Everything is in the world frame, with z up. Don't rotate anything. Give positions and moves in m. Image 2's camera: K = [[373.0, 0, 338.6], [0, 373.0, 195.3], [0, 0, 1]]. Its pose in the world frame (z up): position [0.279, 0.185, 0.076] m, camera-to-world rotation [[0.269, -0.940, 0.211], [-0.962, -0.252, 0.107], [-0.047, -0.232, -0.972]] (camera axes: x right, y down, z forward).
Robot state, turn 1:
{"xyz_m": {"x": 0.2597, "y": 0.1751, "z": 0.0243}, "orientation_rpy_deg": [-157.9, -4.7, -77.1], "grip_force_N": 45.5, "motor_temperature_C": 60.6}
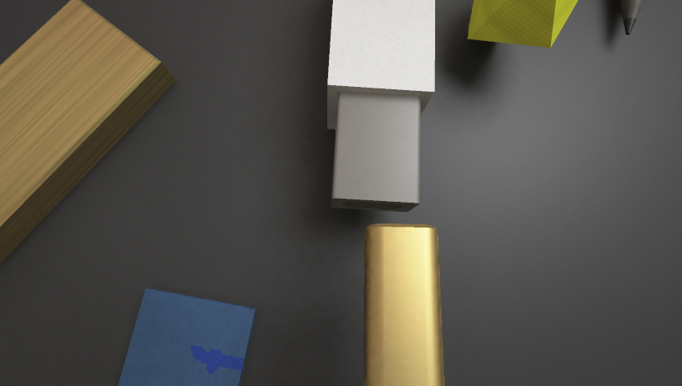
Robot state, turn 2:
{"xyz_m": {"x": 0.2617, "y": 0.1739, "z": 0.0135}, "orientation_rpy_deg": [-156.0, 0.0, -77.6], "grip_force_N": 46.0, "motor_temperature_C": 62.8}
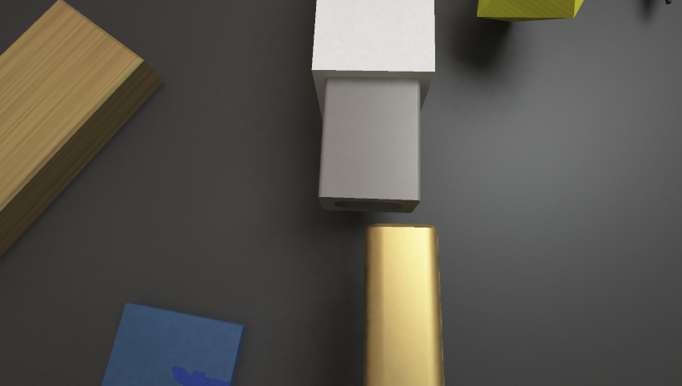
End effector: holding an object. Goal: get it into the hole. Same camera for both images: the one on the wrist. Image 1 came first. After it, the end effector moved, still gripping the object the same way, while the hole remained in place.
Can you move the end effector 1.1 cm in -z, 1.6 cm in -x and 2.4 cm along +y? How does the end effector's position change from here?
{"x": -0.0160, "y": 0.0240, "z": -0.0110}

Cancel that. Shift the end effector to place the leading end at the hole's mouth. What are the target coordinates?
{"x": 0.2643, "y": 0.1798, "z": 0.0106}

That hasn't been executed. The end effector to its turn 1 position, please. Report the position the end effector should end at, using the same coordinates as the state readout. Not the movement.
{"x": 0.2597, "y": 0.1751, "z": 0.0243}
